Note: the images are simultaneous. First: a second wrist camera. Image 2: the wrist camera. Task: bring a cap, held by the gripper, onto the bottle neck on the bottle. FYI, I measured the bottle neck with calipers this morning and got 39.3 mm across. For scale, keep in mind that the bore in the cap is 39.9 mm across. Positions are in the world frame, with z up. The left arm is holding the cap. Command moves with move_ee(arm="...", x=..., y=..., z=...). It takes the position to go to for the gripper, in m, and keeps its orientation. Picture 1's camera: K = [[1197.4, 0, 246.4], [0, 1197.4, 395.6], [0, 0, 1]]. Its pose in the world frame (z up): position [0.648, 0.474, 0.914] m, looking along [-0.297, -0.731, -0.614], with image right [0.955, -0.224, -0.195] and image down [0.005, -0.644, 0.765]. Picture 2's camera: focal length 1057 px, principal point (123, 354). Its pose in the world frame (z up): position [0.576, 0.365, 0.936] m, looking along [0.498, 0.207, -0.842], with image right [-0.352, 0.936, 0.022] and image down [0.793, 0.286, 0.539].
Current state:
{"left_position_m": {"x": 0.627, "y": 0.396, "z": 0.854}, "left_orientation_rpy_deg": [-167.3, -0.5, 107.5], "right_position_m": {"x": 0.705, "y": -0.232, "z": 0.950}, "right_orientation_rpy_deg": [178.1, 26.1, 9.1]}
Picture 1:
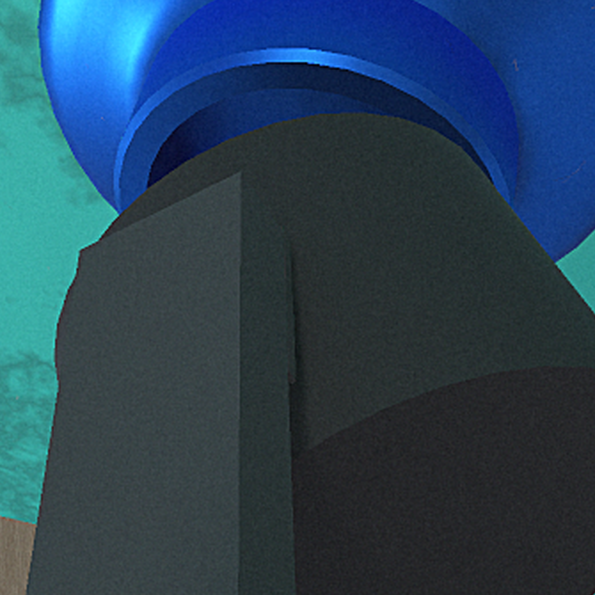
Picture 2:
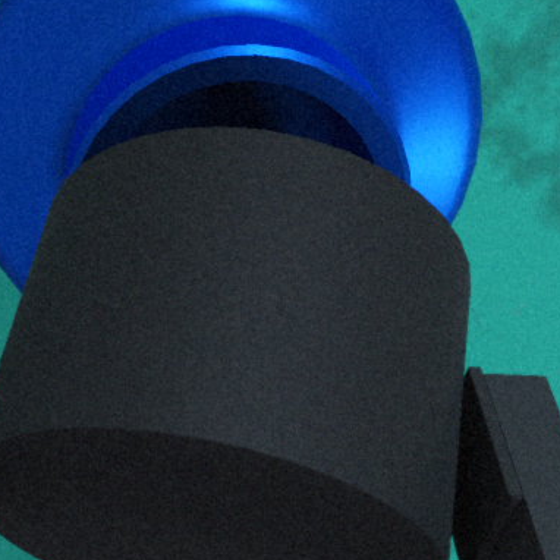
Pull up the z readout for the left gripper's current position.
0.854
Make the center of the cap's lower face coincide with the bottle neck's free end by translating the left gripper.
move_ee(arm="left", x=0.627, y=0.396, z=0.842)
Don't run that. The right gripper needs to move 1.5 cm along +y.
move_ee(arm="right", x=0.705, y=-0.217, z=0.950)
